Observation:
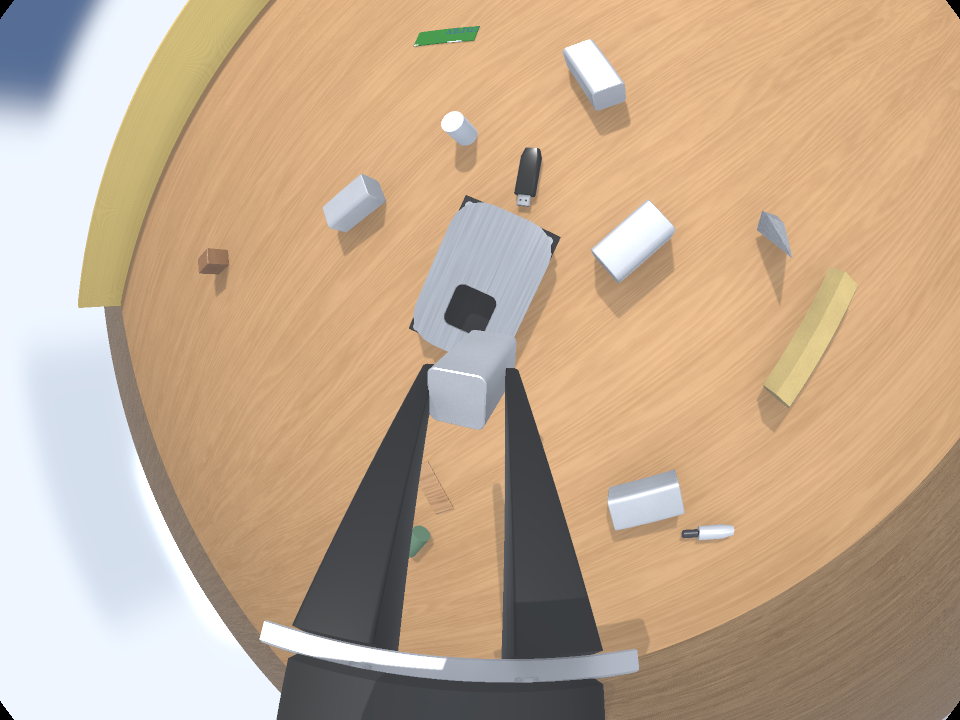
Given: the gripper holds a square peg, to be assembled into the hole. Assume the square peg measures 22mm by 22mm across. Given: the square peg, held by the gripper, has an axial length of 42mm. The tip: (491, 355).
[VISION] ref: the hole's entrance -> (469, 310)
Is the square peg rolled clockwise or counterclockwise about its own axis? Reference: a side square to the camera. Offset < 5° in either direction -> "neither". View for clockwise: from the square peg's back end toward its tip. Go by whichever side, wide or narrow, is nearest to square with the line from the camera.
Counterclockwise
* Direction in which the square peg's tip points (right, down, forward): [0.33, -0.38, 0.86]
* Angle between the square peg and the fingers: 22°

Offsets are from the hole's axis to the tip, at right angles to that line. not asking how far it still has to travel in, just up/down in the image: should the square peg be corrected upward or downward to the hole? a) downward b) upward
b

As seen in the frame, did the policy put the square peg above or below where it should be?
Below
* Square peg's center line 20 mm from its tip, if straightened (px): (489, 367)

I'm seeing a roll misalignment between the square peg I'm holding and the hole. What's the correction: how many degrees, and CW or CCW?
20° CW

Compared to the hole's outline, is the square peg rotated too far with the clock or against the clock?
against
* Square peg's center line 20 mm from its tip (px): (476, 373)

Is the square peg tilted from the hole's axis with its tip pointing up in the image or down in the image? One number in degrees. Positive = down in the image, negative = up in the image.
-8

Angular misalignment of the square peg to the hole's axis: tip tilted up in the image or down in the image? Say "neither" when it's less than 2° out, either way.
Up
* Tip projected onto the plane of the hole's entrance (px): (495, 335)
